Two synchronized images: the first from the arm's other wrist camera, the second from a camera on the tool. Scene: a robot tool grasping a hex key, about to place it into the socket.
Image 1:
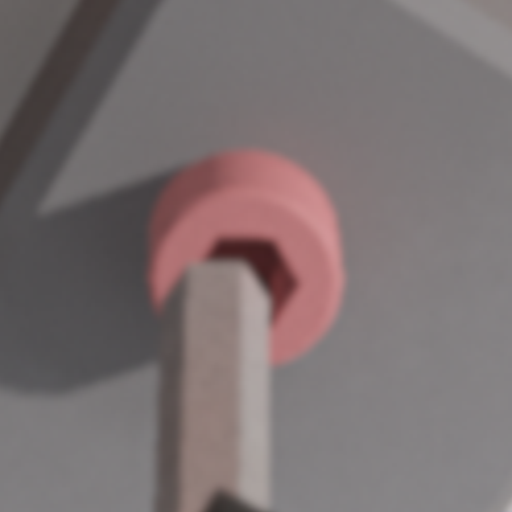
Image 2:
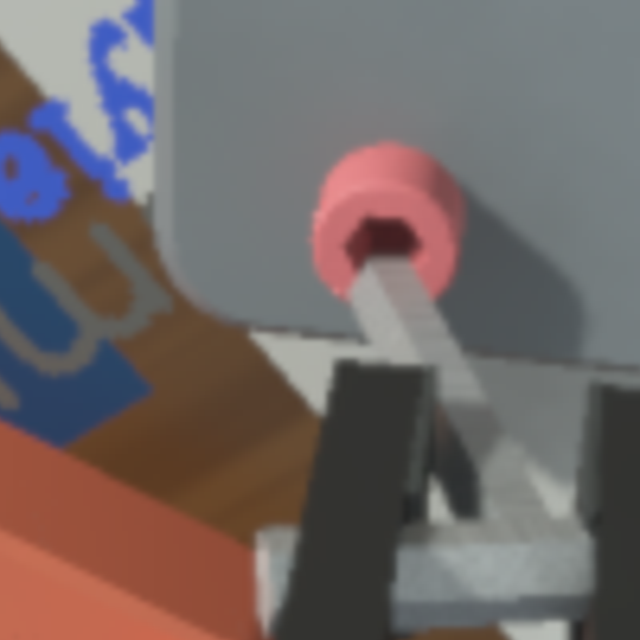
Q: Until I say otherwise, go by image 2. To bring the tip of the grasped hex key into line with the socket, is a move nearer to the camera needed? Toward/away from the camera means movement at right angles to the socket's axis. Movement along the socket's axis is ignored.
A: yes

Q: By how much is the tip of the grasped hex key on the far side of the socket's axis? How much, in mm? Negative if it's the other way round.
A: 1.8

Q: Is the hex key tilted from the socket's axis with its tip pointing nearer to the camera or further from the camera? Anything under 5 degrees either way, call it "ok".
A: further

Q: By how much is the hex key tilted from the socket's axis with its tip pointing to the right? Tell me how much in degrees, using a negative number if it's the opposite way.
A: -14.5

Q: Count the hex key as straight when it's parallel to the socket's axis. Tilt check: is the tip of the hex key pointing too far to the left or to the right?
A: left

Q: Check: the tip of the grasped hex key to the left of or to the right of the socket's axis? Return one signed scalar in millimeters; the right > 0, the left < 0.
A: 0.8

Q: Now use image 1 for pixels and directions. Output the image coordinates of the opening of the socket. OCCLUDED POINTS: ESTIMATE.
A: [245, 282]

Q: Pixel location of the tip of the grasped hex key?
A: [215, 295]

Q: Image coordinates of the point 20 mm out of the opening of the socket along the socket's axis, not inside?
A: [249, 410]

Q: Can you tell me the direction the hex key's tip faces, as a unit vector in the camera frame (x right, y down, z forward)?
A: [-0.05, -0.79, 0.61]

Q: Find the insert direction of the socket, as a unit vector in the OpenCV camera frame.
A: [-0.09, -0.58, 0.81]

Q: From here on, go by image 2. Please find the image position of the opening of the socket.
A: [385, 251]

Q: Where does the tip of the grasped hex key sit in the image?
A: [386, 292]

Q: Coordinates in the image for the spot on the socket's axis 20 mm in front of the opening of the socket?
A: [361, 372]

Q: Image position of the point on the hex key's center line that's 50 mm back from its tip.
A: [531, 573]

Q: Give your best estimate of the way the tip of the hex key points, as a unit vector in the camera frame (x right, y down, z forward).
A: [-0.26, -0.49, 0.83]

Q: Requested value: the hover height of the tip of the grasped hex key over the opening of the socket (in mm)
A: 3.5 mm

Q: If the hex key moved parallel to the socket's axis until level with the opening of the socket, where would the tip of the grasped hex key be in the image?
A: [390, 272]

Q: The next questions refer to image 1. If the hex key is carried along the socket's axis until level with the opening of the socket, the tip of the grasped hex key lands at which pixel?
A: [215, 274]

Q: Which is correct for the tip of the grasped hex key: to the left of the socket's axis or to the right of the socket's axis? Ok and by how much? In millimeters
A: left, 1.9 mm

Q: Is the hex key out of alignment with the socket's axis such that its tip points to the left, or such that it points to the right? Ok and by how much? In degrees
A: right, 1.4 degrees
